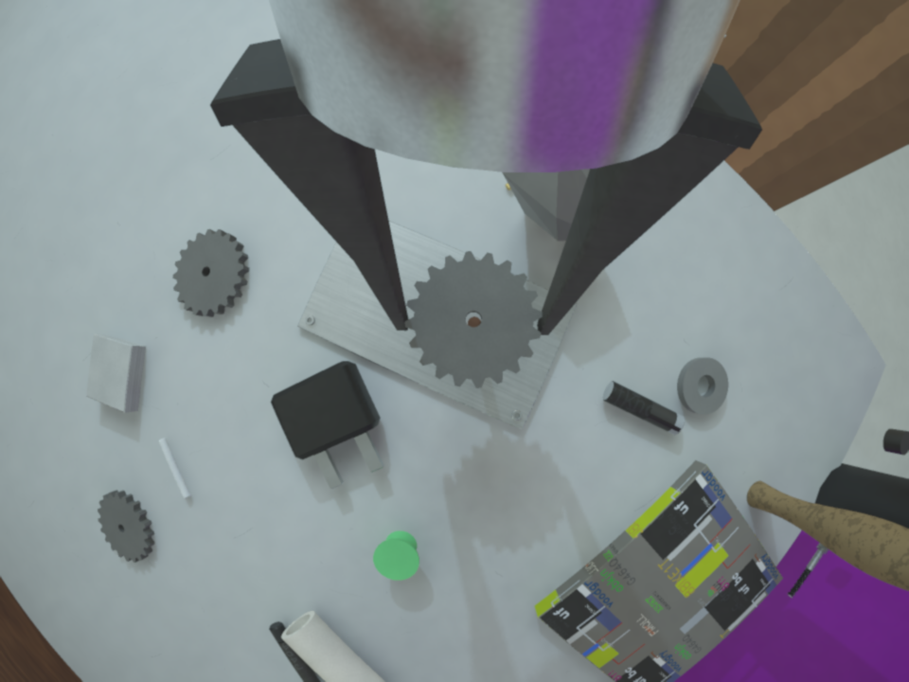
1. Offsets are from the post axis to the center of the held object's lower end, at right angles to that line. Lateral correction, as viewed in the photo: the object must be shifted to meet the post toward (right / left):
Right
